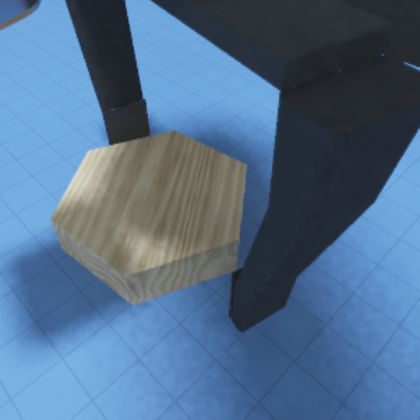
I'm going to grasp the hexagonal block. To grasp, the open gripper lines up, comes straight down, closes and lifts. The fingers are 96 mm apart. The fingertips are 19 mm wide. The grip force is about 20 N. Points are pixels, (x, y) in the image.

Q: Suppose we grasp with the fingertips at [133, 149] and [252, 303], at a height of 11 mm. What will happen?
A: It's held firmly, and lifts cleanly.
